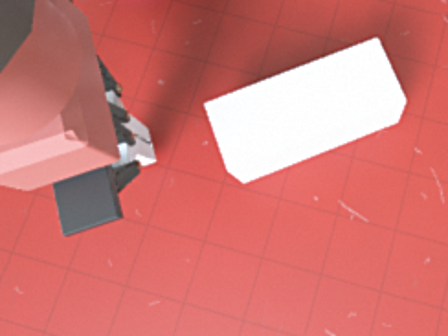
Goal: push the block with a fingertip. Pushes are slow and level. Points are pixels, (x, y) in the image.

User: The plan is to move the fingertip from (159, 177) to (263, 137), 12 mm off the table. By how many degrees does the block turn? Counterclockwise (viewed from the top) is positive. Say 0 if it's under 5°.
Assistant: 0

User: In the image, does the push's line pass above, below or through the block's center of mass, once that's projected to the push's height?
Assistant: Through it

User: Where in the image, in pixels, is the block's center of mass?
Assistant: (307, 113)

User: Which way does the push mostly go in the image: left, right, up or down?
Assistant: right
